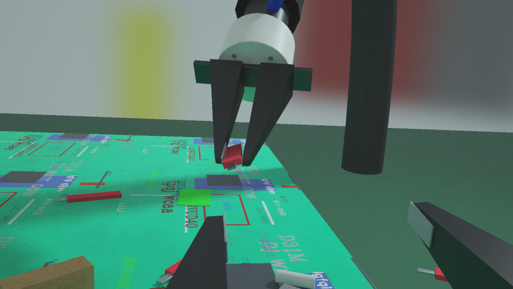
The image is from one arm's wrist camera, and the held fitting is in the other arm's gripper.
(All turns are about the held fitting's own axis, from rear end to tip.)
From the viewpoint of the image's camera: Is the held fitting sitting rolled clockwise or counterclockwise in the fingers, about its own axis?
Counterclockwise
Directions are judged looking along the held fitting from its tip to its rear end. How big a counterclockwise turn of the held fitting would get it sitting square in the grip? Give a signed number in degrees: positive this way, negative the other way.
-19.9
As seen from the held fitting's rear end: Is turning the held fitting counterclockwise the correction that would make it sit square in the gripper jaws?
Yes
